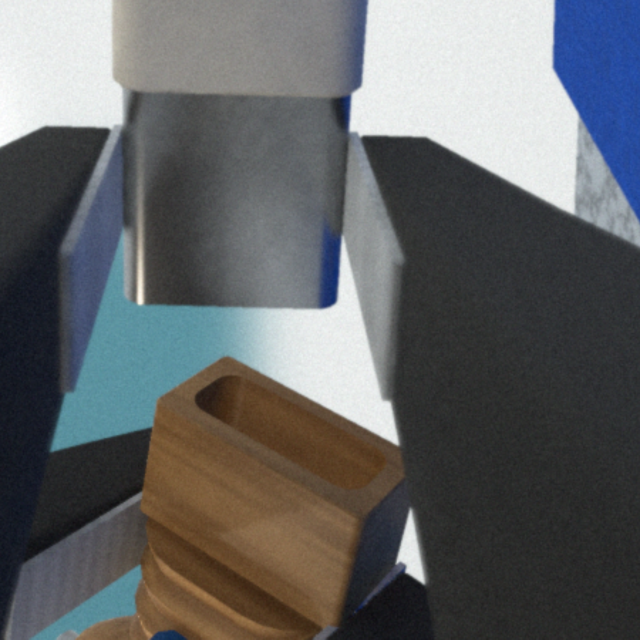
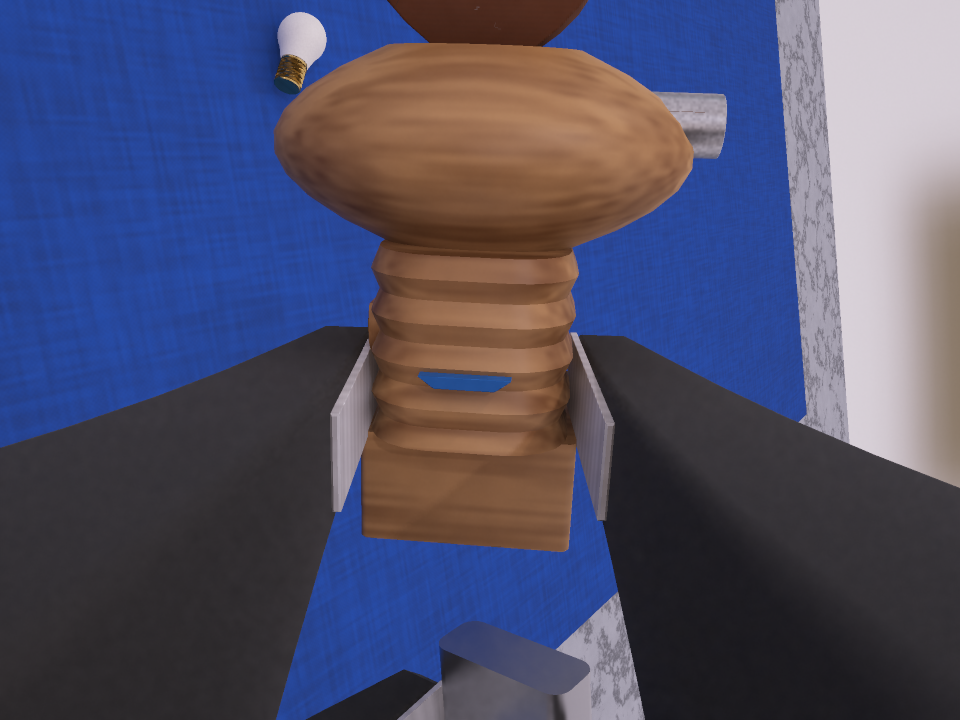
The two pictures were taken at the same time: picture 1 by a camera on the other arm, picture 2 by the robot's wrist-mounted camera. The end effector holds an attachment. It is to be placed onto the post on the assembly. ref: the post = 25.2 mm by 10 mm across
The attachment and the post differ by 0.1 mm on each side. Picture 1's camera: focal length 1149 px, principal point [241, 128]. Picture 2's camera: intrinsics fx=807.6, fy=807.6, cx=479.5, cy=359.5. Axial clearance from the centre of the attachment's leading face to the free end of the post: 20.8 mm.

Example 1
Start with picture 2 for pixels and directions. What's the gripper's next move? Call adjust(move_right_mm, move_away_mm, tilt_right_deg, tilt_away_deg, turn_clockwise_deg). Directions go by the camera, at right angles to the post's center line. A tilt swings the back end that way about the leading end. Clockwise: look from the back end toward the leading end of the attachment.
adjust(5.5, -5.5, -5, 5, 35)
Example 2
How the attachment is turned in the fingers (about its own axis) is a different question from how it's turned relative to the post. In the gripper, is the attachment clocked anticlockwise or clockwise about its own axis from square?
Clockwise
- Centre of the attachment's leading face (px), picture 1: [288, 428]
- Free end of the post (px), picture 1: [231, 285]
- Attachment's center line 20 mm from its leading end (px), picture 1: [262, 553]
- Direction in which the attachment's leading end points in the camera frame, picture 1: [0.16, -0.92, -0.36]
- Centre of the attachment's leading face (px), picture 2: [468, 519]
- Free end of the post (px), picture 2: [511, 654]
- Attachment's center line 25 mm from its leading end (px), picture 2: [473, 370]
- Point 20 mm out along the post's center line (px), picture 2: [505, 536]
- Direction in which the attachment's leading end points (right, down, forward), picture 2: [-0.04, 0.95, 0.29]
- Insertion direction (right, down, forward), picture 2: [0.06, 0.98, 0.21]
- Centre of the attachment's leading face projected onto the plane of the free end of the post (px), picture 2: [476, 637]
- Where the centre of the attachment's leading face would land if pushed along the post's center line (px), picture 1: [296, 284]
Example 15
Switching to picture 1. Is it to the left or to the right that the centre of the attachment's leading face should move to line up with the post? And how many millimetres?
7.7 mm left
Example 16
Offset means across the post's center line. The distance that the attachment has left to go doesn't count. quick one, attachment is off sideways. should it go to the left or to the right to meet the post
to the left
